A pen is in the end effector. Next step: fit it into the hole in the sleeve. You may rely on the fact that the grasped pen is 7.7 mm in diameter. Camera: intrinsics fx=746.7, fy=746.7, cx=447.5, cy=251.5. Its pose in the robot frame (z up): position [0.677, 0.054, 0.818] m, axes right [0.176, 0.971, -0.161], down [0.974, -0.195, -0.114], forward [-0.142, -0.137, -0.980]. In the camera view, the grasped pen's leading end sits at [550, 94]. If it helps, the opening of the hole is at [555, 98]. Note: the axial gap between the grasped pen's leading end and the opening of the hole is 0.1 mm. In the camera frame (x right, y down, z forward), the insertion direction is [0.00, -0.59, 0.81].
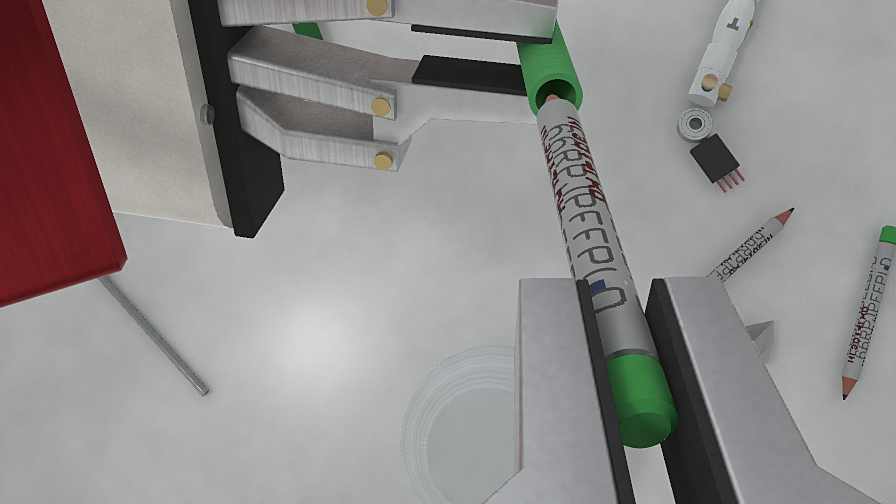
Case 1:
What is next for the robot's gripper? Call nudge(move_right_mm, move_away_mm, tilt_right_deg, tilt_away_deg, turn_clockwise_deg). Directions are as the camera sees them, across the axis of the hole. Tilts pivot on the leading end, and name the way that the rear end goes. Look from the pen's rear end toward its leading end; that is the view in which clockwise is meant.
nudge(0.8, 1.2, 0, 0, 0)
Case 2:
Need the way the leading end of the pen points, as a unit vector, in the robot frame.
[-0.69, 0.00, -0.73]
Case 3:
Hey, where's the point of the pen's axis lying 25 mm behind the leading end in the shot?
[567, 155]
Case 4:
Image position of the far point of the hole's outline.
[560, 116]
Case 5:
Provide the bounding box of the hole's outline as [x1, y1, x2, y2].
[535, 79, 576, 116]
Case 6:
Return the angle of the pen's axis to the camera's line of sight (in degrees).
25
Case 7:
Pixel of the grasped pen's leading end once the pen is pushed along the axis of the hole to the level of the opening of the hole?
[550, 94]
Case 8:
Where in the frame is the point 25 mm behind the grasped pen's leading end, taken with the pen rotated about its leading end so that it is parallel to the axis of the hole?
[567, 155]
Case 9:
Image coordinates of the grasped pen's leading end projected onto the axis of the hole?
[555, 98]
